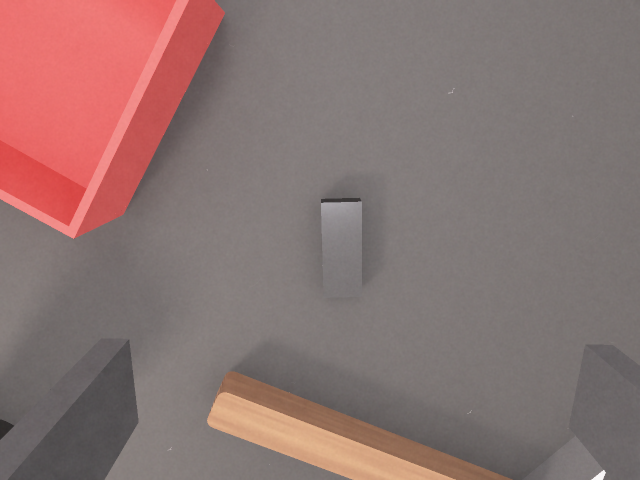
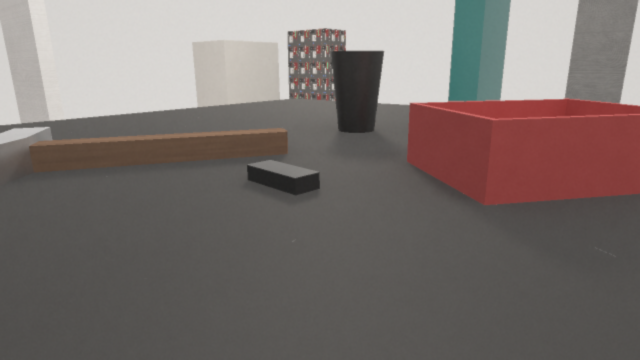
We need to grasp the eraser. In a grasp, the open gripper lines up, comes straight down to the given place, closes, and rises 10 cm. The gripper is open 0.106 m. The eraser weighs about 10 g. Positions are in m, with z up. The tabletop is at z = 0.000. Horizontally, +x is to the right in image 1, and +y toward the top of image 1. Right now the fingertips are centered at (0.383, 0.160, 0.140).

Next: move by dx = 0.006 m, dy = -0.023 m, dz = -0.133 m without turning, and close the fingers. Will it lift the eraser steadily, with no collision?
Yes

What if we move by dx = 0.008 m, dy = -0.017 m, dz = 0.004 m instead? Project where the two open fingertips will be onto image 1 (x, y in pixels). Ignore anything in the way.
(172, 449) and (605, 453)

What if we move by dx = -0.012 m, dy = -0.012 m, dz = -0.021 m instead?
(126, 375) and (485, 379)
